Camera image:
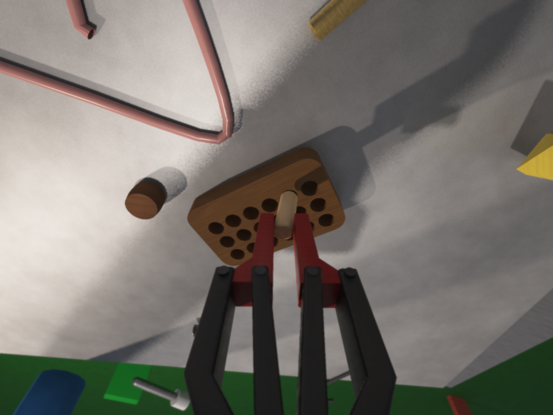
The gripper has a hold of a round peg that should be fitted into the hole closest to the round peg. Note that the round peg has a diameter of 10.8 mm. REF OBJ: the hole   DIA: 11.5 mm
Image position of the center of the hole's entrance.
(289, 197)
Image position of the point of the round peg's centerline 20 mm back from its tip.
(285, 216)
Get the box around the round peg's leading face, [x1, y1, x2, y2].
[281, 191, 296, 203]
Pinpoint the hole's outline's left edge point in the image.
(280, 197)
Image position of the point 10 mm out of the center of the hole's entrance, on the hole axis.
(290, 205)
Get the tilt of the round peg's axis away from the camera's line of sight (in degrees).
34
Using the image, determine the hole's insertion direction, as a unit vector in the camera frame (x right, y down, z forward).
[0.01, -0.57, 0.82]
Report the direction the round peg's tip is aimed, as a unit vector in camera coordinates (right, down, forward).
[0.15, -0.57, 0.81]
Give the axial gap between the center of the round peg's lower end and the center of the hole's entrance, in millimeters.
6.6
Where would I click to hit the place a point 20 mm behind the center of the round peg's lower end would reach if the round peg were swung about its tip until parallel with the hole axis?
(290, 217)
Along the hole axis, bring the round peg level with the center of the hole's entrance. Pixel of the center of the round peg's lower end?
(288, 192)
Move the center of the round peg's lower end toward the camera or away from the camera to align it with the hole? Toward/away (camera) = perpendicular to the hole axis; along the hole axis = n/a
Away
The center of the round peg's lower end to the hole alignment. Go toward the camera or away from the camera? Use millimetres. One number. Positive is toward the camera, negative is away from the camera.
-4.0
